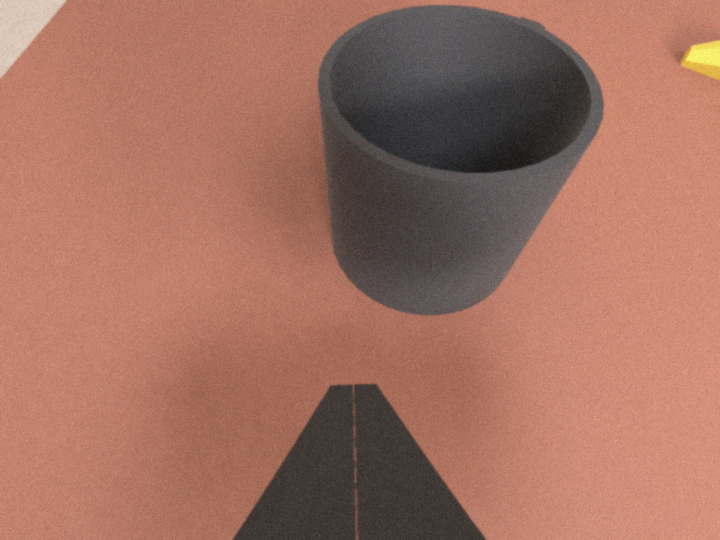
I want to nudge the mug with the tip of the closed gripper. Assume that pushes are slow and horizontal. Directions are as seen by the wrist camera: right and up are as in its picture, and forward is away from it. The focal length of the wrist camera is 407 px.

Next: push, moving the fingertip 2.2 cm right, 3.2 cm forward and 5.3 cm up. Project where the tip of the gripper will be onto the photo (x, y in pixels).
[419, 219]

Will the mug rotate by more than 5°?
No.
